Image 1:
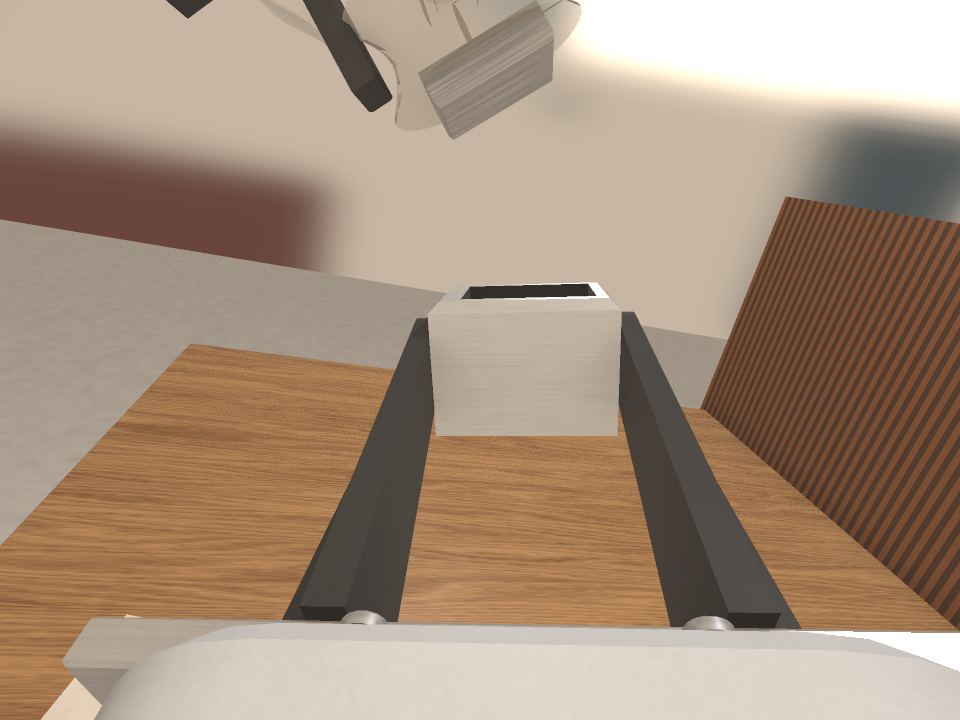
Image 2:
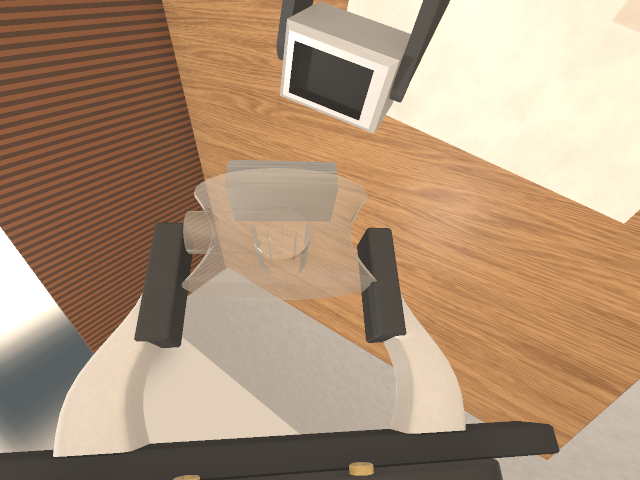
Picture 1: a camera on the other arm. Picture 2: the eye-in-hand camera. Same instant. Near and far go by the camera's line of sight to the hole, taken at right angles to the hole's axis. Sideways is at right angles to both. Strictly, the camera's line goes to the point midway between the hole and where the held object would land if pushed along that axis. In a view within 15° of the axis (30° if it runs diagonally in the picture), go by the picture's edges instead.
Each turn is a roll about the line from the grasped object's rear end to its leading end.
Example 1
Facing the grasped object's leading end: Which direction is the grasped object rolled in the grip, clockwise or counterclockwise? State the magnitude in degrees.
3° clockwise
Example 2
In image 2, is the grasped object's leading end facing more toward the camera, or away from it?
away
